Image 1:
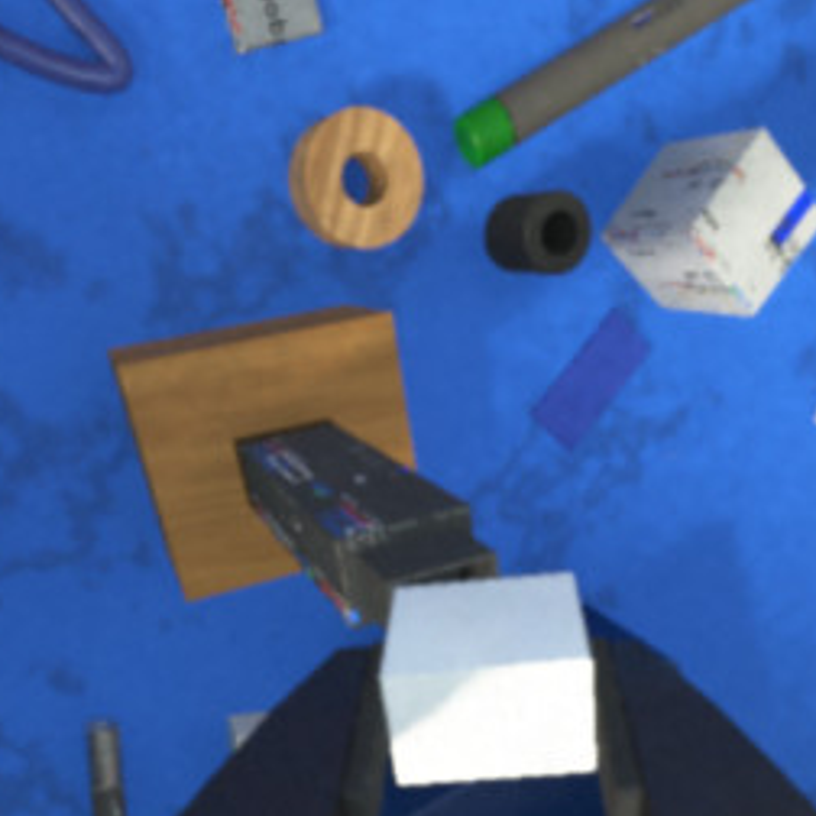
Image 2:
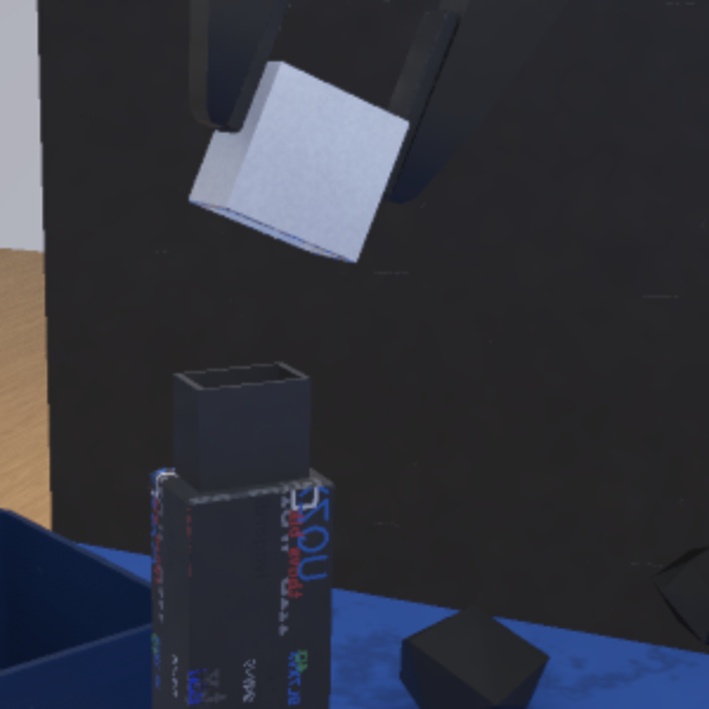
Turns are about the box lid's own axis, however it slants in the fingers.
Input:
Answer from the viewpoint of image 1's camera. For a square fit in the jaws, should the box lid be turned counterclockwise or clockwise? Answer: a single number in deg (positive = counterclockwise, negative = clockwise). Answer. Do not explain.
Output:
-4.0
